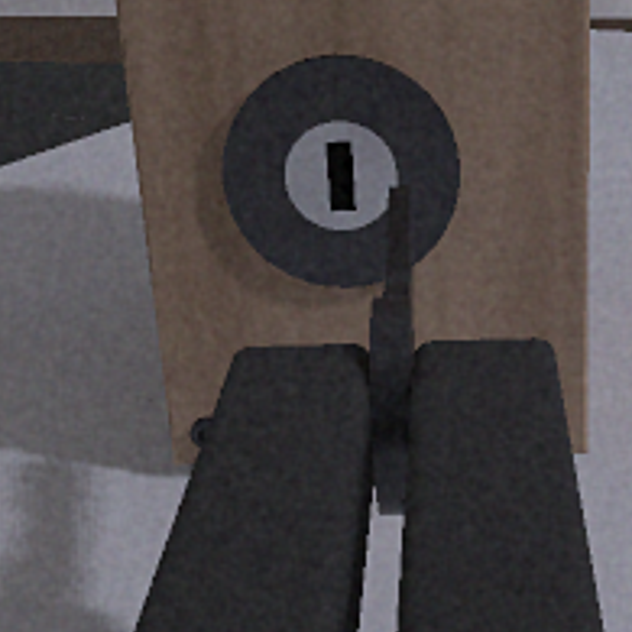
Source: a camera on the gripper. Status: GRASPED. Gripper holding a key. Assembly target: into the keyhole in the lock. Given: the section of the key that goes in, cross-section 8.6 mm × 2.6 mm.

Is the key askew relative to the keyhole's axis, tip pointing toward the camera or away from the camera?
toward
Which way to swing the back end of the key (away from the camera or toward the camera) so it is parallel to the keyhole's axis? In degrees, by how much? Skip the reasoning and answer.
toward, 9°
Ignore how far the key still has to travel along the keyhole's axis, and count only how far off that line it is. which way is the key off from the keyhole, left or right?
right
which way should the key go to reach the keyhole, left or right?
left
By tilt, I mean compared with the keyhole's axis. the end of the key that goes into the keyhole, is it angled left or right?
left
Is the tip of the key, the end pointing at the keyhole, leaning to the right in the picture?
No
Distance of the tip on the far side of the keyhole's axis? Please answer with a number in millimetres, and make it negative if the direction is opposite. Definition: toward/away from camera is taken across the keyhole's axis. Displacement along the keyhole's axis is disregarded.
-2.5
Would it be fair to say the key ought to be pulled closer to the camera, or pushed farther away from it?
pushed
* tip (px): [401, 197]
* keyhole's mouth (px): [340, 176]
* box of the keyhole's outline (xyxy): [325, 141, 356, 211]
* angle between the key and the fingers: 10°
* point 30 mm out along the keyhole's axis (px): [320, 254]
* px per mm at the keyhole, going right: 7.7
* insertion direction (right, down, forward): [0.02, -0.39, 0.92]
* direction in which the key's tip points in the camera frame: [0.00, -0.54, 0.84]
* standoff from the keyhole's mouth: 12.2 mm
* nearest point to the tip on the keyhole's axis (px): [333, 205]
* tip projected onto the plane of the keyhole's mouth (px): [404, 169]
